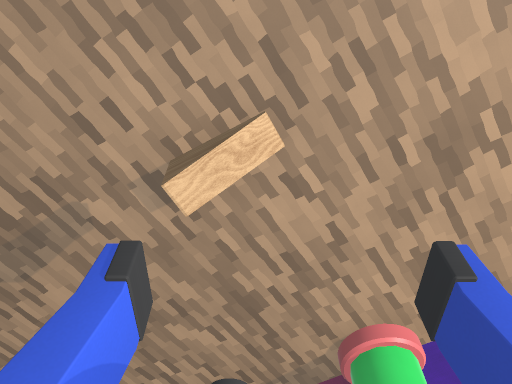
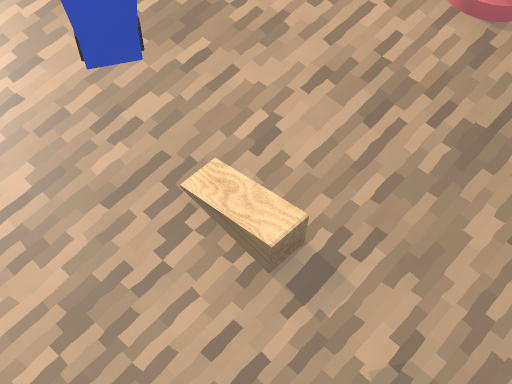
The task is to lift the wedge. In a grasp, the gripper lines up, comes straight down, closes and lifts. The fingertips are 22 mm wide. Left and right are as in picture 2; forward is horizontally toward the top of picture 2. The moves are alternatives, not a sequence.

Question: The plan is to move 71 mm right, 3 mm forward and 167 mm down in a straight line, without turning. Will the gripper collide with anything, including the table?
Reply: Yes.

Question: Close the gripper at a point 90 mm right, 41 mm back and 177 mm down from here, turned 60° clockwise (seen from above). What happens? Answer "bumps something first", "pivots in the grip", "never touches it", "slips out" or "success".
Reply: success

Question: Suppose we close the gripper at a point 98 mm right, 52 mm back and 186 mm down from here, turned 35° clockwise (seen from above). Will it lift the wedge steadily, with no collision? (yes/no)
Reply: no

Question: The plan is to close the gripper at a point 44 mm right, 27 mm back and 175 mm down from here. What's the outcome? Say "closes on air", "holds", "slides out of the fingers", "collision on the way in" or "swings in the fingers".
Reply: slides out of the fingers

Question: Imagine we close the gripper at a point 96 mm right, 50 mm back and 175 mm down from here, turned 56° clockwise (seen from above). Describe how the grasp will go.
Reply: It's held firmly, and lifts cleanly.

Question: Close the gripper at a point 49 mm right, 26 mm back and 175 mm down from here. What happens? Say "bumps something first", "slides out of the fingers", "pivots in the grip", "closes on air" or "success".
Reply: slides out of the fingers

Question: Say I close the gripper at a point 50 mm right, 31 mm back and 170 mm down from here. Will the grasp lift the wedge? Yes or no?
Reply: No

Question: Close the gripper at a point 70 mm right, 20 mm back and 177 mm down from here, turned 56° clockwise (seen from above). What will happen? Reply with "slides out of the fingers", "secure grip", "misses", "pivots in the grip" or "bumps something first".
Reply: secure grip

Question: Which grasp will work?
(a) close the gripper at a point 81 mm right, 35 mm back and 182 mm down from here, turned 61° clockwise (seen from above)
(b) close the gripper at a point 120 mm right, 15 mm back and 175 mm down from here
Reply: (a)

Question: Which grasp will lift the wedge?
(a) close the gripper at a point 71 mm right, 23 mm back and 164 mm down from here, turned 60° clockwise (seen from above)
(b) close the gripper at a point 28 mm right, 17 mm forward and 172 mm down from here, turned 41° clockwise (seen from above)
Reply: (a)

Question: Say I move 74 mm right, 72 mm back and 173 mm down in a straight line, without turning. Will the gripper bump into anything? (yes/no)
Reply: yes

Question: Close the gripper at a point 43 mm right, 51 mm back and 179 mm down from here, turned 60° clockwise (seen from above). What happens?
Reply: A finger hits the wedge on the way in.

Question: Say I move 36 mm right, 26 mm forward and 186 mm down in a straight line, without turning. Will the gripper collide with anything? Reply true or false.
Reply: true
